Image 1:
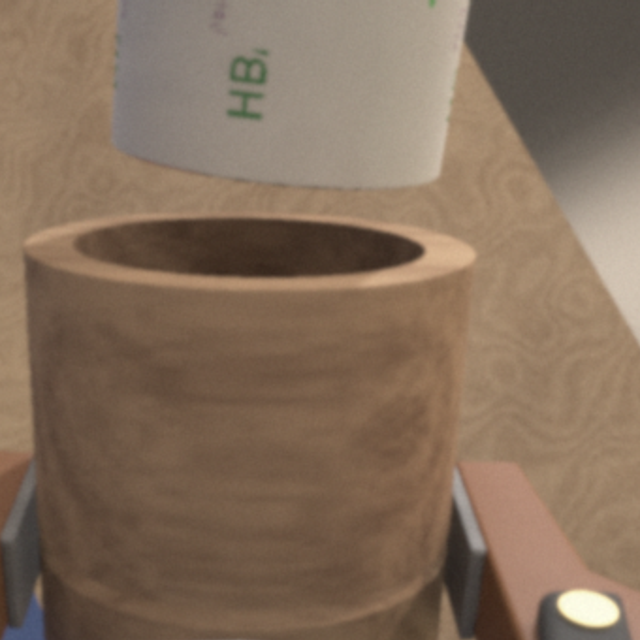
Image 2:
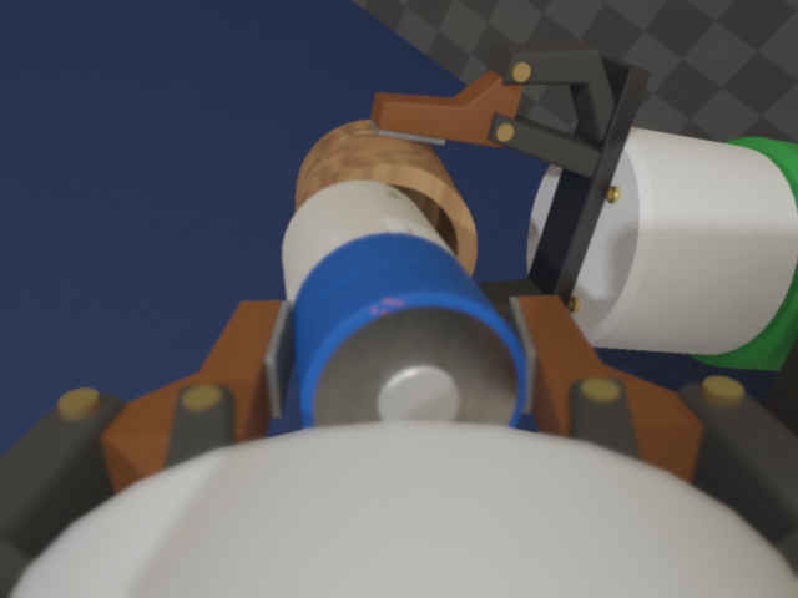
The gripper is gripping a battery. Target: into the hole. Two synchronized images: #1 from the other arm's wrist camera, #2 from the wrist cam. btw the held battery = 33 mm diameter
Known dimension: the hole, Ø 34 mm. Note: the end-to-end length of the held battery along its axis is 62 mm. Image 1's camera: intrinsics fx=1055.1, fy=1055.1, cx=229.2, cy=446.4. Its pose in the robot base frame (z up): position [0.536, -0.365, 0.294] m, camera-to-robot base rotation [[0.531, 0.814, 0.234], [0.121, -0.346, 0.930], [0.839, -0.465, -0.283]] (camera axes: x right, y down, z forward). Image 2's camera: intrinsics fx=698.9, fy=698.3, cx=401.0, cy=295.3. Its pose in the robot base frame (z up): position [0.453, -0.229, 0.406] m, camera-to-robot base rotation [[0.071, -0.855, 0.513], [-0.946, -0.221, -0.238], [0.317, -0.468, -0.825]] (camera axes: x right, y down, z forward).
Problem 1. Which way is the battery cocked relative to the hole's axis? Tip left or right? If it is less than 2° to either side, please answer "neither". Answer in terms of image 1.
Left
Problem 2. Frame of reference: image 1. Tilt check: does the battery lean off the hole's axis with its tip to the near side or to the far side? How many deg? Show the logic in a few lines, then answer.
If it were straight, the battery would be seen about 85° from end-on
It's seen about 81° from end-on
Its back end leans 85 - 81 = 4° to the near side, so its tip points to the far side
Answer: Far side, 4°
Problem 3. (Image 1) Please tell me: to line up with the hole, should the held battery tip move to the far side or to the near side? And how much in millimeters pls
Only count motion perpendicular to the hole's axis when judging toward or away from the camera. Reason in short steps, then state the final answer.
Image 1: tip at (274,157), hole at (249,243)
Image 2: tip at (358,253), hole at (386,254)
Let g be the gap along the axis, d the offset away from image 1's camera, and s the offset to the right in image 1
s ≈ 2.3 mm
In image 1 it looks 8.6 mm out along the axis: 0.99 g + 0.17 d = 8.6
In image 2 it looks -6.0 mm across the axis (right is positive): -0.91 d + 0.41 s = -6.0
Solving: g = 7.4 mm, d = 7.6 mm
Answer: Near side, 7.6 mm
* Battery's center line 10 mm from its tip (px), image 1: (286,52)
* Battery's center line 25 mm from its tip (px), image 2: (376,299)
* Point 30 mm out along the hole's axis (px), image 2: (400,317)
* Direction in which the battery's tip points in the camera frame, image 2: [-0.19, -0.40, 0.90]
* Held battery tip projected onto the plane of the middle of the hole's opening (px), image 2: (356,240)
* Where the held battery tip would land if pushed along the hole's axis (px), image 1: (272,231)
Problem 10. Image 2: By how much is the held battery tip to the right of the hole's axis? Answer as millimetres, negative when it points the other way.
-6.2
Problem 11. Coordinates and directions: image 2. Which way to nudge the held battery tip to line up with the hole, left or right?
Right
